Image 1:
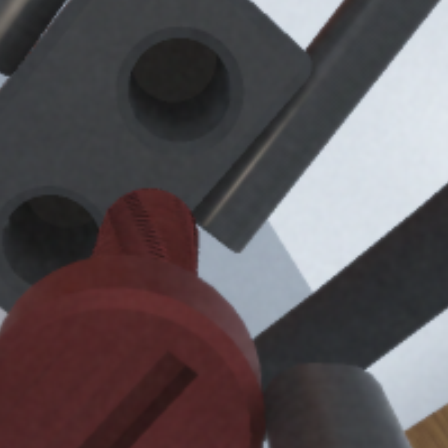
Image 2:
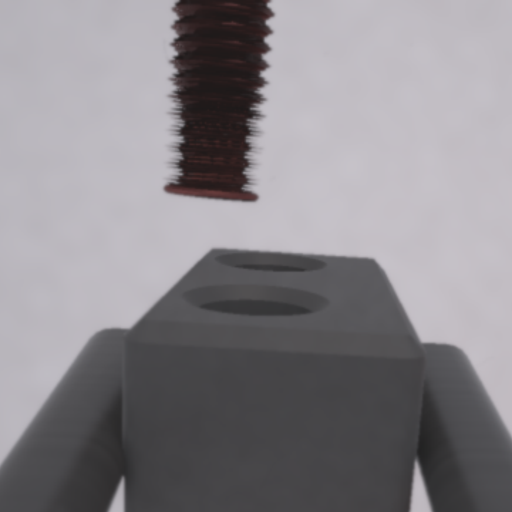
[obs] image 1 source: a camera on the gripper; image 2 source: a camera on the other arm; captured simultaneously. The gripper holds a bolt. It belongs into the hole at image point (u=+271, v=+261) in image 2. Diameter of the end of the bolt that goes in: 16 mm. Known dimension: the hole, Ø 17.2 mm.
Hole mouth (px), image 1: [51, 246]
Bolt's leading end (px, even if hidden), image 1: [150, 233]
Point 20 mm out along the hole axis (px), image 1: [42, 281]
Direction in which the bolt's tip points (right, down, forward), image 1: [0.00, -0.38, 0.92]
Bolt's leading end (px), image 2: [211, 196]
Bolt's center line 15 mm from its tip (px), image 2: [217, 100]
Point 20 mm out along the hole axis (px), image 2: [276, 151]
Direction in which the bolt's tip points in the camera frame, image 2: [-0.11, 0.97, 0.22]
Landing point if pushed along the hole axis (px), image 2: [209, 272]
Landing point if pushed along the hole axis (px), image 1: [149, 214]
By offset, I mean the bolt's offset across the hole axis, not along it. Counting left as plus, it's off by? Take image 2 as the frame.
10.8 mm
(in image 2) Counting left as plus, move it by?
-10.8 mm
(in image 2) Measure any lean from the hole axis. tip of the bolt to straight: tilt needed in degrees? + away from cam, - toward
+2°
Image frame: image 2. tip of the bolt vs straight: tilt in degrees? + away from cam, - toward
-2°
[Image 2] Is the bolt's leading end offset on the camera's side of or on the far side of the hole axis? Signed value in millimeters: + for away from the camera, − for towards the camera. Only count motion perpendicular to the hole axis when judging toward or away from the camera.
-14.3
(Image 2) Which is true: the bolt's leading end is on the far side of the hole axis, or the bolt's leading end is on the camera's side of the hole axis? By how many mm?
14.3 mm to the camera's side
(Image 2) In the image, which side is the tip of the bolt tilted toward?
Left
